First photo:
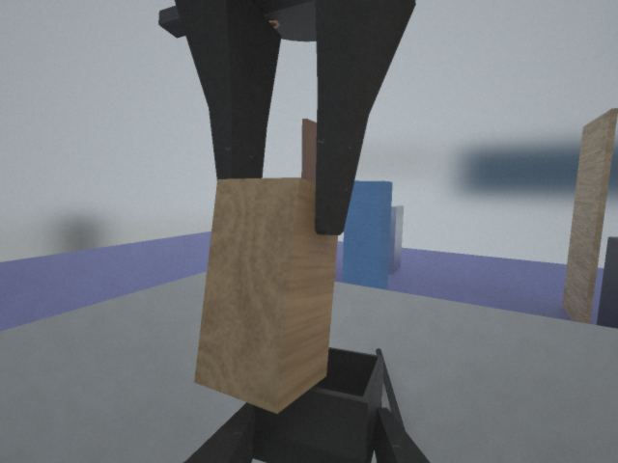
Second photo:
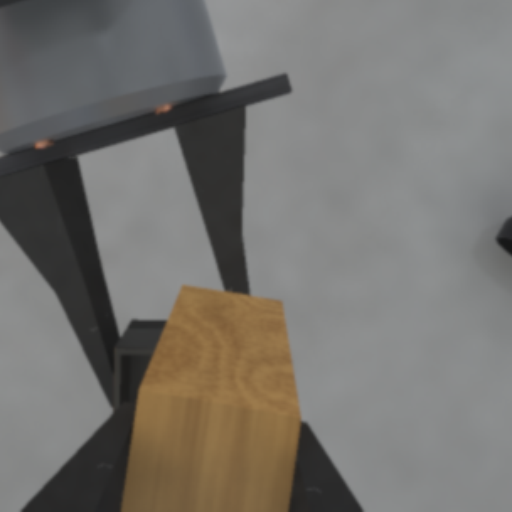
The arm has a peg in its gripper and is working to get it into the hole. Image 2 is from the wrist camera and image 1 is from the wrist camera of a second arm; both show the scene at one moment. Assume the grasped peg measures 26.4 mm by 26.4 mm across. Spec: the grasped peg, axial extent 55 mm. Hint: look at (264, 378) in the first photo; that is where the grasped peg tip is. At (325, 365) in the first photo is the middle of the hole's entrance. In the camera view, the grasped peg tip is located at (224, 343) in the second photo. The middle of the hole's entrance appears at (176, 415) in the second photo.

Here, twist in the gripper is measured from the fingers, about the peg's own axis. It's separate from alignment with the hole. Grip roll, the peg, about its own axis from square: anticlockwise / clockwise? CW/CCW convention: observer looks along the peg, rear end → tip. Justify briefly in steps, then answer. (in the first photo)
Across its tip, its midline runs from (229, 367) to (305, 392)
Square in the fingers, that would run from (227, 368) to (306, 391)
So it's rolled about 3° clockwise
Final answer: clockwise
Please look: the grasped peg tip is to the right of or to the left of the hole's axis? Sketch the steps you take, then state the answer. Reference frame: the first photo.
Tip at (264, 378), hole at (325, 365)
Gap along the axis ≈ 1.2 mm
Pushed straight in, it lands at (264, 383)
Its miss has a component of 60.2 px to the left
Scale that way ≈ 3.28 px/mm
Offset = 60.2 / 3.28 = 18.4 mm
Final answer: left
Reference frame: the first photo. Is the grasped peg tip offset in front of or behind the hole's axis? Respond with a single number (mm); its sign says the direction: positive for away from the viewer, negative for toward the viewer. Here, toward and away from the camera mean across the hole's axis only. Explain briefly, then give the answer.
The first photo: tip at (264, 378), hole at (325, 365)
The second photo: tip at (224, 343), hole at (176, 415)
Let g be the gap along the axis, d the offset away from the first photo's camera, and s the offset to the right in the first photo
s ≈ -18.4 mm
In the first photo it looks -4.5 mm out along the axis: 0.92 g + 0.38 d + 0.03 s = -4.5
In the second photo it looks -18.4 mm out along the axis: 0.44 g + 0.75 d + 0.5 s = -18.4
Solving: g = 1.0 mm, d = -12.9 mm
Final answer: -12.9
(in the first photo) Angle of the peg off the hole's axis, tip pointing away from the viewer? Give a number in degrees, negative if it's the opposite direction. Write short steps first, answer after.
If it were straight, the peg would be seen about 65° from end-on
It's seen about 68° from end-on
Its rear end leans 68 - 65 = 3° away from the viewer, so its tip points toward the viewer
Final answer: -3
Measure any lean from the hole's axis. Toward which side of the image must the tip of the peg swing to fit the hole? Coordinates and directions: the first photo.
Right
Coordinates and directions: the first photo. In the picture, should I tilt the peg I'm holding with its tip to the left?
No
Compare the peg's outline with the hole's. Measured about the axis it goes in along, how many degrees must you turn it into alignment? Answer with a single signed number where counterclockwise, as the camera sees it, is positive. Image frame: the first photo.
+8 degrees
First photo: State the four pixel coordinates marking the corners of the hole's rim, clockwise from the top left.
(262, 375), (300, 343), (378, 356), (362, 397)
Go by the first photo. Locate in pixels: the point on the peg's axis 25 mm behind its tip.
(273, 290)
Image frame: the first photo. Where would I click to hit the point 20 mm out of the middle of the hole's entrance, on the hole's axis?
(328, 304)
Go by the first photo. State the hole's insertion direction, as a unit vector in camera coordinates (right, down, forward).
[-0.05, 1.00, -0.02]
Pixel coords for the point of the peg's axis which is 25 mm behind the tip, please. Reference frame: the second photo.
(218, 391)
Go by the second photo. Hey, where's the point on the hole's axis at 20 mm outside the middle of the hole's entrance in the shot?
(166, 459)
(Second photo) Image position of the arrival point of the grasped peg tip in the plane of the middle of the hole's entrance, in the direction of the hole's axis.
(224, 341)
